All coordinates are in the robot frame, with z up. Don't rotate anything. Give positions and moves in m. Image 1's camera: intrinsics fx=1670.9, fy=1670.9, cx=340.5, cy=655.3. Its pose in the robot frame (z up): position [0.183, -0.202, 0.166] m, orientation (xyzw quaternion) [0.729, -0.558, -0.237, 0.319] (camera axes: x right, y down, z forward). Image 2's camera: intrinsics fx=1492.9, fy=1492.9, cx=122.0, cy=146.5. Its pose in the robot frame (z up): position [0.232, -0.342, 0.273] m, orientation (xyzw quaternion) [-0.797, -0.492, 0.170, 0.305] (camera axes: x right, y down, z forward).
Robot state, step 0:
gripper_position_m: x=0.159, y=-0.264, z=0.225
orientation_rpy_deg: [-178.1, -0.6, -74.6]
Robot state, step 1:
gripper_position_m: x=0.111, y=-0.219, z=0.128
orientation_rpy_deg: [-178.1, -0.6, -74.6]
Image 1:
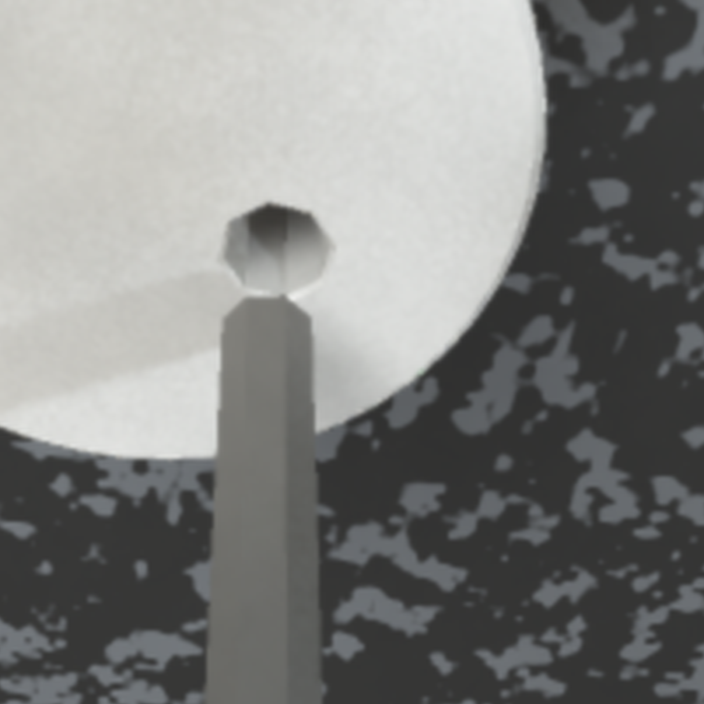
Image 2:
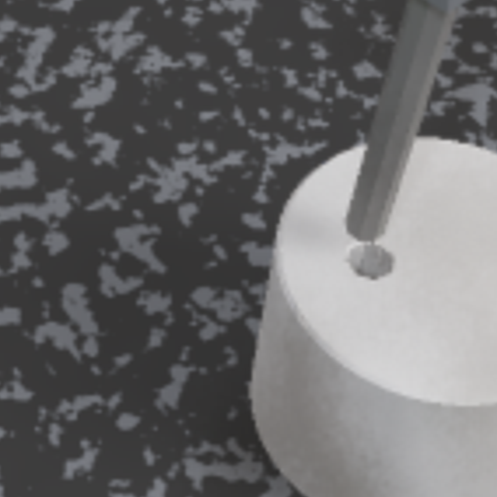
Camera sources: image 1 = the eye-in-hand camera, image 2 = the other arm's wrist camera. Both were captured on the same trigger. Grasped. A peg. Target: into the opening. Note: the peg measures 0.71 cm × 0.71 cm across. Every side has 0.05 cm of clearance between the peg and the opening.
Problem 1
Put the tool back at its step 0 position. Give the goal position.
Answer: x=0.159, y=-0.264, z=0.225
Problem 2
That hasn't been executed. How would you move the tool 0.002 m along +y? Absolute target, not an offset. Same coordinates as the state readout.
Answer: x=0.111, y=-0.217, z=0.128
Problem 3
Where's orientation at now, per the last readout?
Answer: [-178.1, -0.6, -74.6]
